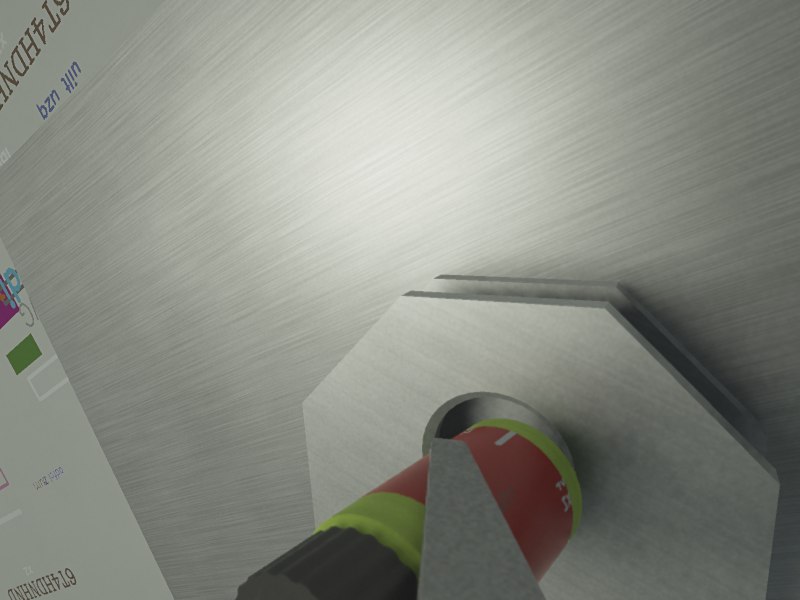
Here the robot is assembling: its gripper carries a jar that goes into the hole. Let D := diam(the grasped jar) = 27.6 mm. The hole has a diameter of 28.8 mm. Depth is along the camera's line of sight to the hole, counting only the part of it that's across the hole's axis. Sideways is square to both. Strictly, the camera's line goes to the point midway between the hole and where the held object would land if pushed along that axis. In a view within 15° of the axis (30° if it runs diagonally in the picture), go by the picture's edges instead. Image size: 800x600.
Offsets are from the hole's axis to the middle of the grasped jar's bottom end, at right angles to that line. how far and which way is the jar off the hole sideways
5 mm right
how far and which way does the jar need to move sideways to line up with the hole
5 mm left
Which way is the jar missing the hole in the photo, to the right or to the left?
It's missing it to the right.
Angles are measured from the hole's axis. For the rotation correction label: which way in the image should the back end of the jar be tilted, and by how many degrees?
Right, 11.2°
